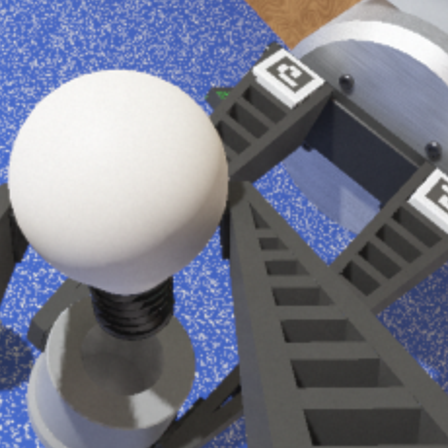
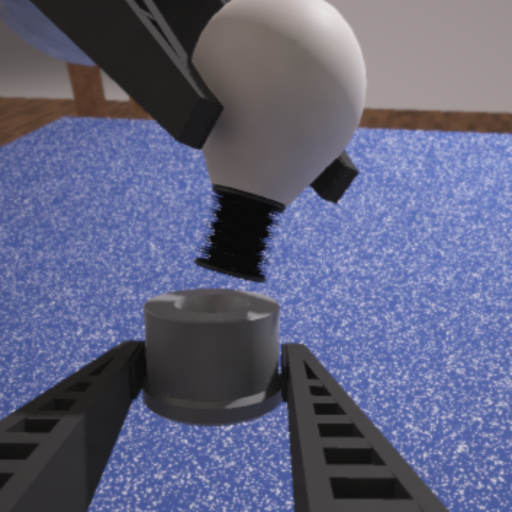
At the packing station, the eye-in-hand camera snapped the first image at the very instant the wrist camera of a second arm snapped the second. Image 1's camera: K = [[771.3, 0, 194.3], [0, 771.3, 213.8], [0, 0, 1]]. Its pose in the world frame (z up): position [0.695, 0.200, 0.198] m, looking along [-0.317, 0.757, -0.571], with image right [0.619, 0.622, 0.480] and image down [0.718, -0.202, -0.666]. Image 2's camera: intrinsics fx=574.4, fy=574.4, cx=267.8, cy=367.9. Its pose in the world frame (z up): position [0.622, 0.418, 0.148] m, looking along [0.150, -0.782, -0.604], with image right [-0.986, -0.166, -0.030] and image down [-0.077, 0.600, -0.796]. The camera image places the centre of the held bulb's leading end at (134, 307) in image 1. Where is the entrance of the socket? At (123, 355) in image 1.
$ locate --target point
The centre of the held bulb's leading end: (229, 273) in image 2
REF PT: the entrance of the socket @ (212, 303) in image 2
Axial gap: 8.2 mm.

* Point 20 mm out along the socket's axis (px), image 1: (145, 308)
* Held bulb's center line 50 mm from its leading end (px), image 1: (114, 129)
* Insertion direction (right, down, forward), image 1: [-0.28, 0.58, 0.77]
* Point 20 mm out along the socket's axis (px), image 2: (211, 214)
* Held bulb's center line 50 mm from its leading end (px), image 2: (292, 31)
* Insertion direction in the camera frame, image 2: [-0.02, 0.94, 0.35]
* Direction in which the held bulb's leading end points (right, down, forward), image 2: [-0.27, 0.94, 0.20]
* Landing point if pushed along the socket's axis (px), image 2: (229, 309)
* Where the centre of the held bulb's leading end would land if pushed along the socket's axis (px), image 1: (125, 325)
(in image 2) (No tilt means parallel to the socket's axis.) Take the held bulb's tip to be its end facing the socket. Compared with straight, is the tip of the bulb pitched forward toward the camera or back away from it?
The tip is pitched forward toward the camera.
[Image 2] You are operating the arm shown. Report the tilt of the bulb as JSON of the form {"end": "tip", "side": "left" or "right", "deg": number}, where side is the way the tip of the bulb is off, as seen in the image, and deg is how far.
{"end": "tip", "side": "left", "deg": 15}
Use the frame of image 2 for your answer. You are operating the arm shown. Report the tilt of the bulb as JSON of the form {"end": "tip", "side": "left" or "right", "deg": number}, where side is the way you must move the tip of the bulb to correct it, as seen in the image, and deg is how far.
{"end": "tip", "side": "right", "deg": 15}
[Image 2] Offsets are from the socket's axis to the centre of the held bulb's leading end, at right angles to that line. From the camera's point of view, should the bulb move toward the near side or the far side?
Toward the far side.
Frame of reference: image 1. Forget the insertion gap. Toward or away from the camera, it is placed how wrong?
Too far away from the camera
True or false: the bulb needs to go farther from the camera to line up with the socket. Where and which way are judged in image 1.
False
